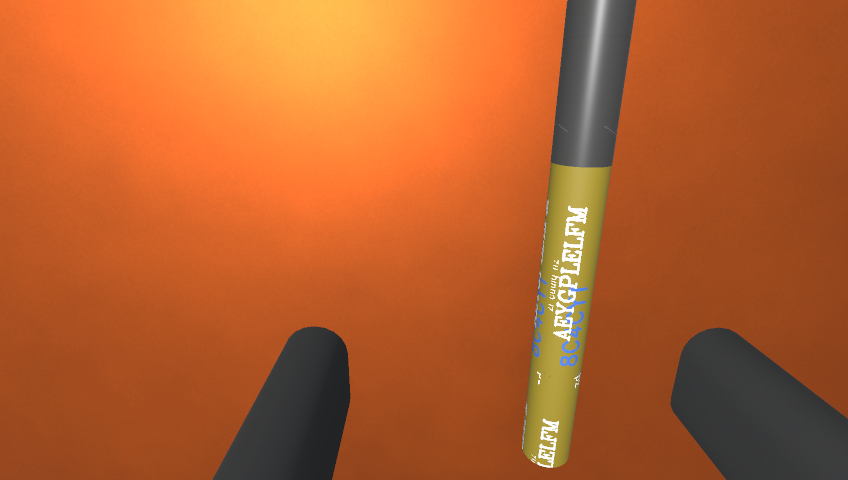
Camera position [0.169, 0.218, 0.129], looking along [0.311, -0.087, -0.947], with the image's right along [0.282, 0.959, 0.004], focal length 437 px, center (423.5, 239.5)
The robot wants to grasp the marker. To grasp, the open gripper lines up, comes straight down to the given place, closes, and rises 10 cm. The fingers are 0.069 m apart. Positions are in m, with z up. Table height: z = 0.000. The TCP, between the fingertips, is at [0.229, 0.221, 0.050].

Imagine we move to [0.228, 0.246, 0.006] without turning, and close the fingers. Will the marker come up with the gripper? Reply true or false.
true

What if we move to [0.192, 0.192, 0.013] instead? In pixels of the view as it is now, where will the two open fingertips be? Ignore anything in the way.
[225, 204] and [478, 205]
